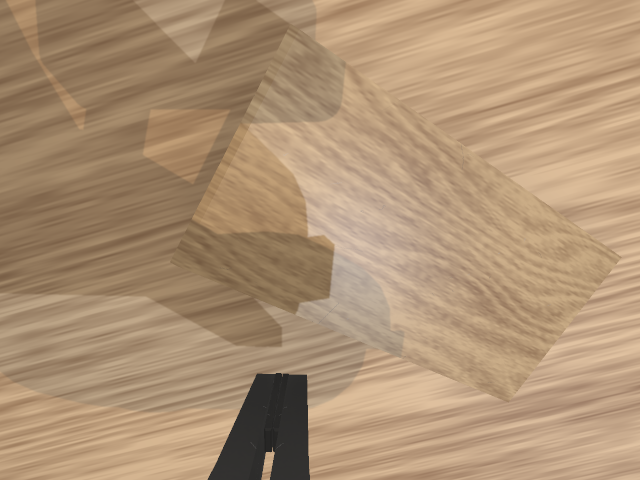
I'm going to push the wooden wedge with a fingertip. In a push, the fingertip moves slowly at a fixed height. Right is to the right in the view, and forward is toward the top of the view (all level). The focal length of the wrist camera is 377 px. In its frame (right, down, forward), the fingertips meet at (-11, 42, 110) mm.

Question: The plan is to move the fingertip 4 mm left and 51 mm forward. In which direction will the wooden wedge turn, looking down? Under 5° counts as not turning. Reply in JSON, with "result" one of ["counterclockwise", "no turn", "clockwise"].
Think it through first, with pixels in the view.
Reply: The push goes from (282, 382) to (261, 207).
In the view, it goes mostly up.
The center of mass is at (374, 226).
The push's line passes left of the center of mass.
Pushing up, left of the center of mass, turns it clockwise.
Answer: {"result": "clockwise"}

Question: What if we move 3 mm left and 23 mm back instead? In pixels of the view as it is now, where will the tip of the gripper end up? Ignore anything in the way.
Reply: (272, 449)

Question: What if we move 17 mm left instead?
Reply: (225, 382)

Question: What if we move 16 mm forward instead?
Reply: (281, 331)
